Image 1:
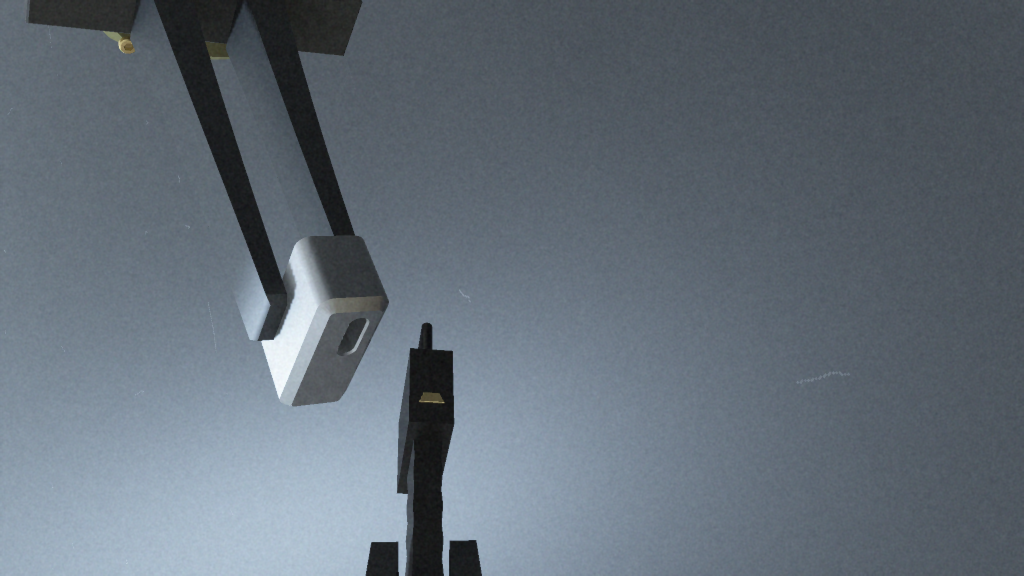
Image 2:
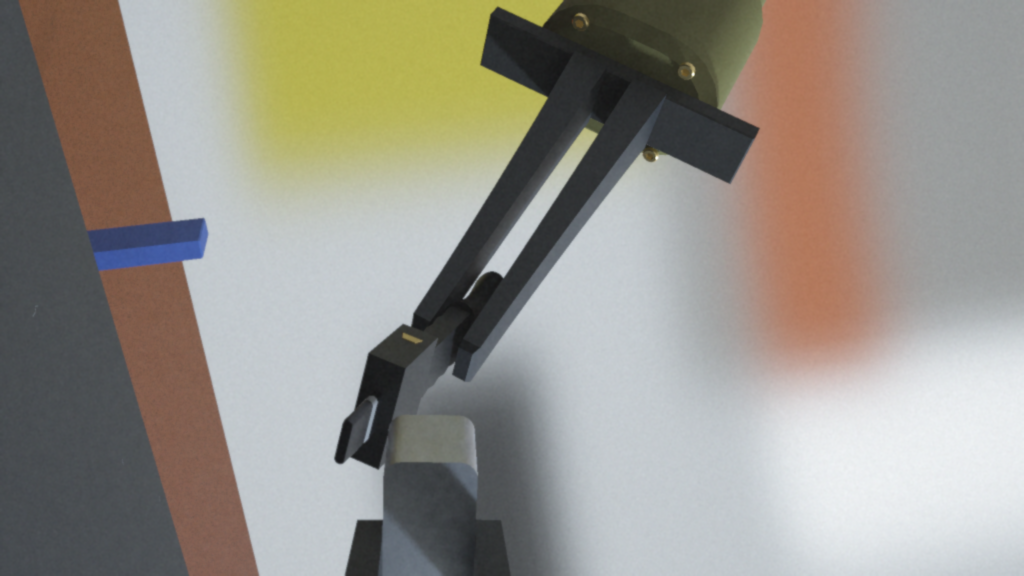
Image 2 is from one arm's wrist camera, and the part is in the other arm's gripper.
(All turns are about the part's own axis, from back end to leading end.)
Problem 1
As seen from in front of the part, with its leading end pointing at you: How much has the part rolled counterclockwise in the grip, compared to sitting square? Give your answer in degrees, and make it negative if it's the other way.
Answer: 6

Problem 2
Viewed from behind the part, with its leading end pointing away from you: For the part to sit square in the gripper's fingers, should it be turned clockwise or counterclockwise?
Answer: counterclockwise

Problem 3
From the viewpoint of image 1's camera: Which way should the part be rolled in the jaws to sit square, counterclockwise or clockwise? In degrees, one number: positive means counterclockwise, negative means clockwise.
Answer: 6

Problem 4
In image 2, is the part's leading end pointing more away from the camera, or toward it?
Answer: toward

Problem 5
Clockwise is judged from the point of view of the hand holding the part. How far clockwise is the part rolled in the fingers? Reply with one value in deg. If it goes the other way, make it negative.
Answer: 6
